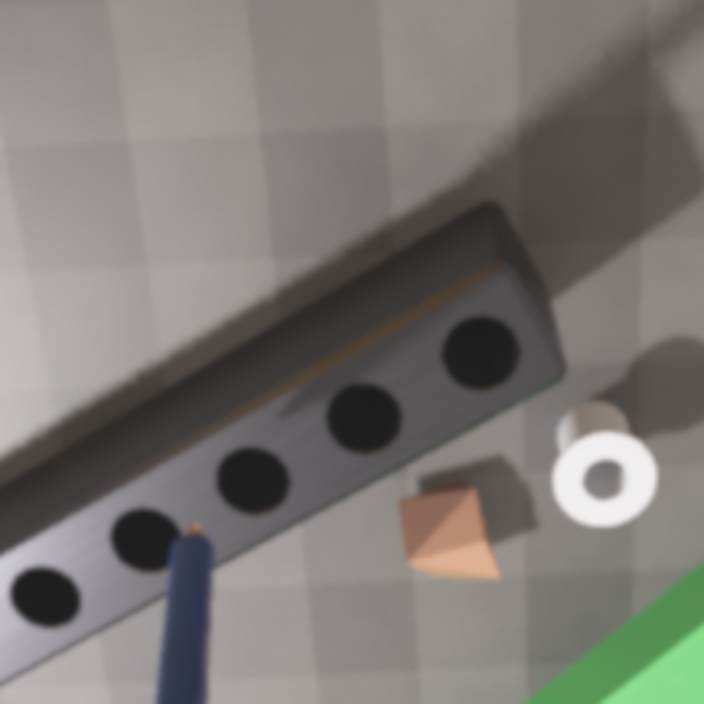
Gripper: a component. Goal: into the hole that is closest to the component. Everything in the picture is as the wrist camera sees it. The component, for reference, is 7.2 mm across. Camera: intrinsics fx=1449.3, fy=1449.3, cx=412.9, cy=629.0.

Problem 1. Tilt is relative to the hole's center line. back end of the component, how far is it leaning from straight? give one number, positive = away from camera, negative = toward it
-5.1°

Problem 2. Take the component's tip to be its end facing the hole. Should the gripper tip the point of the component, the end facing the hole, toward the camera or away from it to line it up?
Toward the camera

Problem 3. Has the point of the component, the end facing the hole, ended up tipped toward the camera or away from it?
Away from it

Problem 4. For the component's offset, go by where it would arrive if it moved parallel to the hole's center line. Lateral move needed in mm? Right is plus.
8 mm

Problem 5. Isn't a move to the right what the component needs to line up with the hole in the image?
Yes

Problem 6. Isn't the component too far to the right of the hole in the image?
No

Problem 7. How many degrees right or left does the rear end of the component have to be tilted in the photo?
4.7° left.

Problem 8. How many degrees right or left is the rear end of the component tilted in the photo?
4.7° right.

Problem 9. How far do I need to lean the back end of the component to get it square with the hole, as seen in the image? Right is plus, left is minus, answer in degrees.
-4.7°
